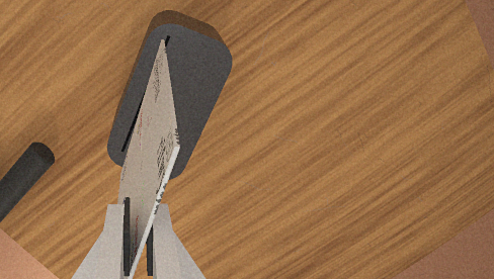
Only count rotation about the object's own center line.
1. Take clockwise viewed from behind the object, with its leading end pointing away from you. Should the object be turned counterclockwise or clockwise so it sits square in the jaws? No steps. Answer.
counterclockwise

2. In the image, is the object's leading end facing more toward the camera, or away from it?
away

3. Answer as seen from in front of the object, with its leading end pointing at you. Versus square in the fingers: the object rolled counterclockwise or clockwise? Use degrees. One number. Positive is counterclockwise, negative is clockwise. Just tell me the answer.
16

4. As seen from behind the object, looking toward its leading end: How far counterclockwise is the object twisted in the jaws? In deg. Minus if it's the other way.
-16
